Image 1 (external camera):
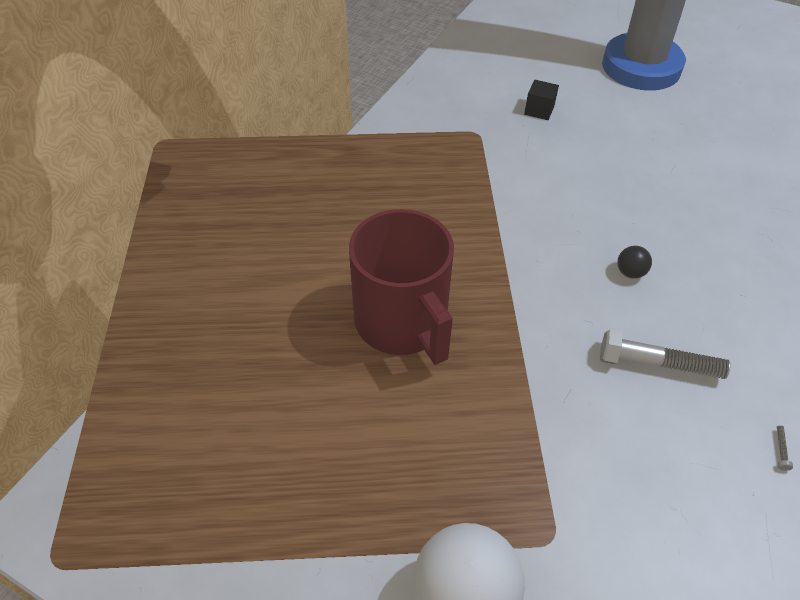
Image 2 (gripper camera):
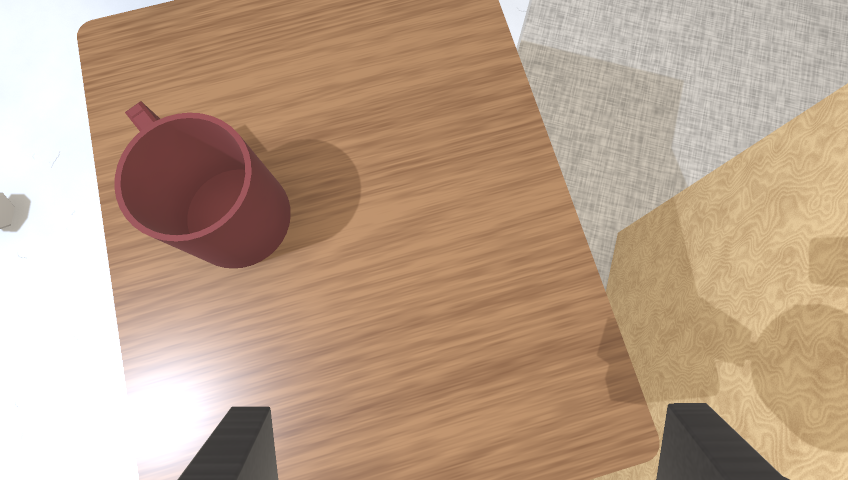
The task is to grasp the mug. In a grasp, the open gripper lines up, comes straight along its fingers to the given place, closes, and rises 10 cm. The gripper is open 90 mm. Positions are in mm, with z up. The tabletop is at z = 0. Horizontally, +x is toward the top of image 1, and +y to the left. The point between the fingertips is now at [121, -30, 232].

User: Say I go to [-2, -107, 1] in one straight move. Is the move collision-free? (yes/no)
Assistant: no
